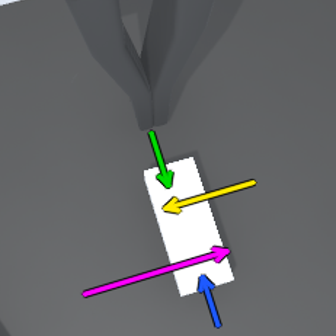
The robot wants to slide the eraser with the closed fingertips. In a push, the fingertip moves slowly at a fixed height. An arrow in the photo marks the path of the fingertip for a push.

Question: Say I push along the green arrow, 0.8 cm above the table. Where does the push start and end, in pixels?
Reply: From (151, 132) to (168, 185)

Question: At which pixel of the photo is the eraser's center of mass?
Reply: (186, 227)

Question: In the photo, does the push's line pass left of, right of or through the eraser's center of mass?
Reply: Through it

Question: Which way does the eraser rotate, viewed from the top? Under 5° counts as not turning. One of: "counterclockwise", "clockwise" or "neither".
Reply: neither
